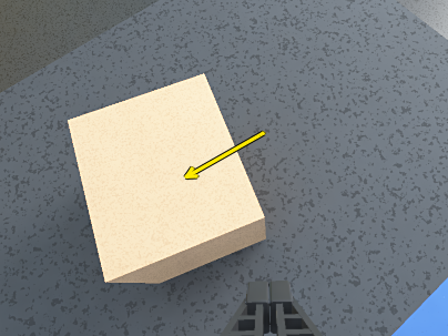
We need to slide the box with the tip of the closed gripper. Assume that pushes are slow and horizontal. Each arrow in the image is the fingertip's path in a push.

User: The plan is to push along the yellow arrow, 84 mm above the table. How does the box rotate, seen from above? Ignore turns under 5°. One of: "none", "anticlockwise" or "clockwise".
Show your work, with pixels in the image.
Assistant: The push goes from [263, 133] to [186, 176].
In the image, it goes mostly left.
The center of mass is at [180, 187]. Projected to the push's height, it's at [162, 168].
The push's line passes below the center of mass.
Pushing left, below the center of mass, turns it clockwise.
Answer: clockwise
